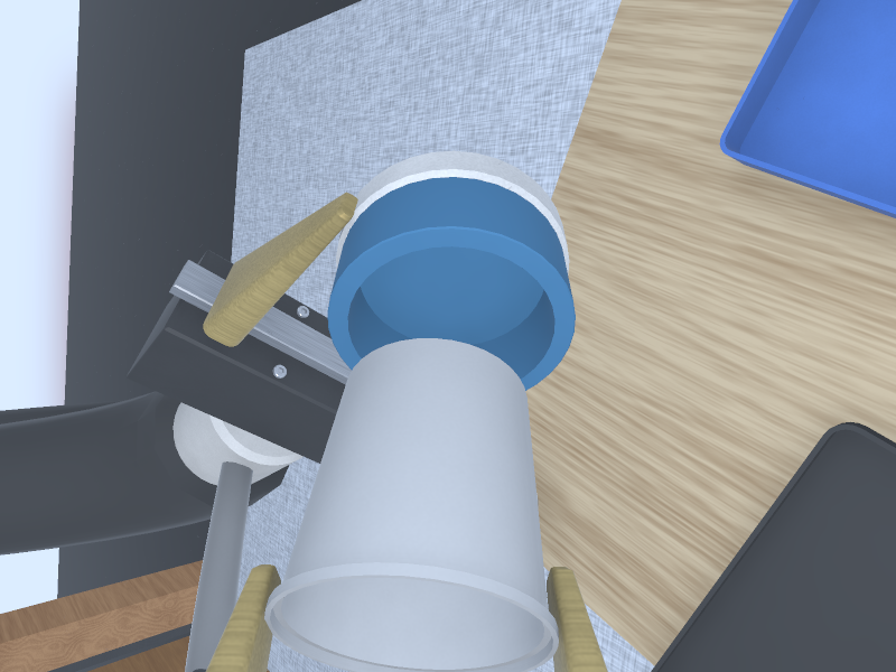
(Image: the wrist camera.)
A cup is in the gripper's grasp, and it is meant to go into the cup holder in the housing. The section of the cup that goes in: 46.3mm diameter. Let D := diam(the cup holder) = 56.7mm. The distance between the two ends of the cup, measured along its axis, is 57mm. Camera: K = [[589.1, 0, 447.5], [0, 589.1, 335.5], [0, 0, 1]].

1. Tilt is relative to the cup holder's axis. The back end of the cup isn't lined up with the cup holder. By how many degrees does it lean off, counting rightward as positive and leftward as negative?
-3°
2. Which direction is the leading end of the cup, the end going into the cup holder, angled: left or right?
right
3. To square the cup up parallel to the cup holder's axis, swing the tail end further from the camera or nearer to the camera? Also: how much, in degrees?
1° nearer
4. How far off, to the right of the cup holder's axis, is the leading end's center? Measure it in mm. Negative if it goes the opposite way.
-3.4
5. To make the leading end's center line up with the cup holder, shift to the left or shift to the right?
Right
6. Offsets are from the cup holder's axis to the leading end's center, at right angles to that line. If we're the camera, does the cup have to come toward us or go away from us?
toward us
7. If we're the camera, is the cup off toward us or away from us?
away from us
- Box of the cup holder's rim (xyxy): [348, 247, 554, 397]
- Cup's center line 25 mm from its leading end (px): (426, 489)
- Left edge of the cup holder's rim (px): (348, 328)
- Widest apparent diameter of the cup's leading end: 181 px
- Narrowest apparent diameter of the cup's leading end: 115 px
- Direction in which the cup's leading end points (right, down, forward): [0.07, -0.70, 0.71]
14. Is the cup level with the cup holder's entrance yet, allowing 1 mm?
No
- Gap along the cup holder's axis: 21.1 mm
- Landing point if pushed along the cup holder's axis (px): (438, 344)
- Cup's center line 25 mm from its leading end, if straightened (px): (432, 488)
